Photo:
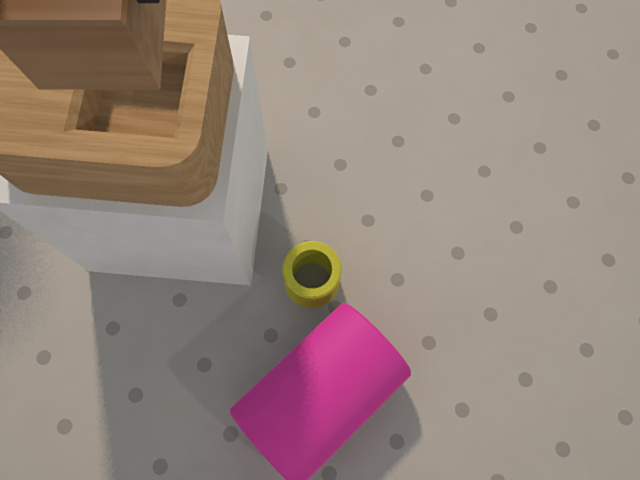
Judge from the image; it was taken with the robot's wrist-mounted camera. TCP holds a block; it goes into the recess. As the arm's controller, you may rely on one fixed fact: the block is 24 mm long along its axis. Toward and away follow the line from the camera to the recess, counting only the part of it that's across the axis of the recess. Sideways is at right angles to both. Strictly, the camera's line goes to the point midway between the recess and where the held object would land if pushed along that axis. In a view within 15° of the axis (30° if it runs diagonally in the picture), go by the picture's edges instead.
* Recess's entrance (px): (131, 86)
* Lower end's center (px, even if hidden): (106, 37)
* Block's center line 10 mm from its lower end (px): (88, 8)
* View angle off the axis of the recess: 36°
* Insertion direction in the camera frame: [-0.01, 0.30, 0.95]
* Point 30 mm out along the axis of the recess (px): (91, 13)
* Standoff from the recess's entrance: 34.3 mm
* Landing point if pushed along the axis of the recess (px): (148, 117)
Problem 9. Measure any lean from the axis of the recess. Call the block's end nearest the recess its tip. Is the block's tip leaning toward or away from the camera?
It's leaning away from the camera.
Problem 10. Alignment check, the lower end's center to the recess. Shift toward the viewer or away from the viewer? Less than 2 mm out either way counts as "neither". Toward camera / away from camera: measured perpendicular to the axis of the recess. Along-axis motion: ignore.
Away
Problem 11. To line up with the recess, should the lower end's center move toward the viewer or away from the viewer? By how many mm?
Away, 11.1 mm
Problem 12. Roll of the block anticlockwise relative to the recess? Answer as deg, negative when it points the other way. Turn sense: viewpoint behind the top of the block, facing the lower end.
5
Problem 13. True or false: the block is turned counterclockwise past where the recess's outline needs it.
True
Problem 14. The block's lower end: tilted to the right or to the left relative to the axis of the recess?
Right
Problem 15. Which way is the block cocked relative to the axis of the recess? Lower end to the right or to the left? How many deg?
Right, 2°
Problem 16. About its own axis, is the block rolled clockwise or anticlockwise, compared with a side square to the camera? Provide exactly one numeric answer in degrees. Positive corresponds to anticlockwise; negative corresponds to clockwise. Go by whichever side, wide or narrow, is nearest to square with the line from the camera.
-33
